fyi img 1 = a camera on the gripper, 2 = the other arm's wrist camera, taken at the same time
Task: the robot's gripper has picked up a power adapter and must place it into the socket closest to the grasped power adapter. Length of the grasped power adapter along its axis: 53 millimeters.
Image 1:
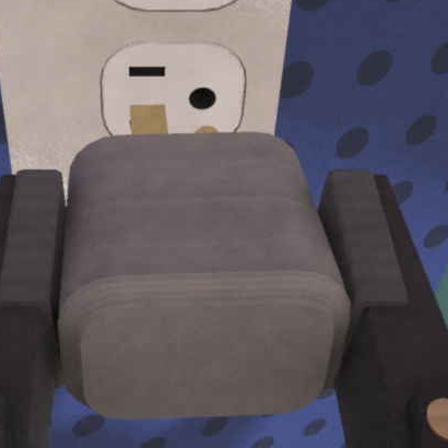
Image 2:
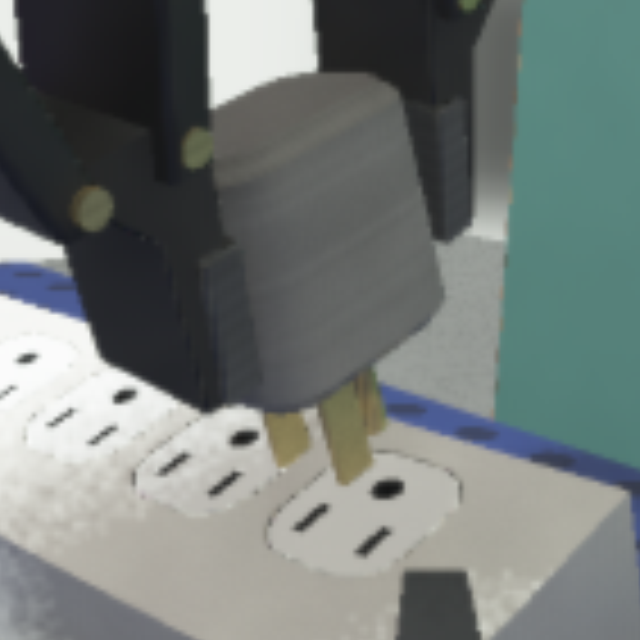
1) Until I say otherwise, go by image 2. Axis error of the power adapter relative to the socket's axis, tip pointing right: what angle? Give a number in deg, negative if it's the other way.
0.7
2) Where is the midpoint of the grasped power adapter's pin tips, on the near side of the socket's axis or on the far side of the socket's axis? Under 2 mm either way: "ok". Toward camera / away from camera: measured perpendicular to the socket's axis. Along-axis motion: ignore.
ok
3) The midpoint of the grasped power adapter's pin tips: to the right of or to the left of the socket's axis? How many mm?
0.2 mm right
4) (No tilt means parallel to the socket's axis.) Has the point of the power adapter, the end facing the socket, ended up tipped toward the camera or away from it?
Toward the camera
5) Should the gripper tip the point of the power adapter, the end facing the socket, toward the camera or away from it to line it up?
Away from it
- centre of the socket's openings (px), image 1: (172, 98)
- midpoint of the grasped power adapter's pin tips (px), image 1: (174, 135)
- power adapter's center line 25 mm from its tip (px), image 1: (186, 223)
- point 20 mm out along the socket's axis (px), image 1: (176, 163)
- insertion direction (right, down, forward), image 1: [0.00, -0.59, 0.80]
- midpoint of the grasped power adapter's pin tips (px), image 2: (348, 449)
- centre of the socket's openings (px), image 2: (363, 510)
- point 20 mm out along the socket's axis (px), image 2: (335, 402)
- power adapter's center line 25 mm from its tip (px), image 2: (306, 298)
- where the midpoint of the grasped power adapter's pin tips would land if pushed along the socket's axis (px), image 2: (364, 510)
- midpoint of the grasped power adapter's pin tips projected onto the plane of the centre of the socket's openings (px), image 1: (172, 99)
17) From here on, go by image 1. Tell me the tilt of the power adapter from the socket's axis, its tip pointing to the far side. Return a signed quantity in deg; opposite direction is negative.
3.7
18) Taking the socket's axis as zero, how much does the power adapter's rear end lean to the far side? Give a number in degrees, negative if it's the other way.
-3.7
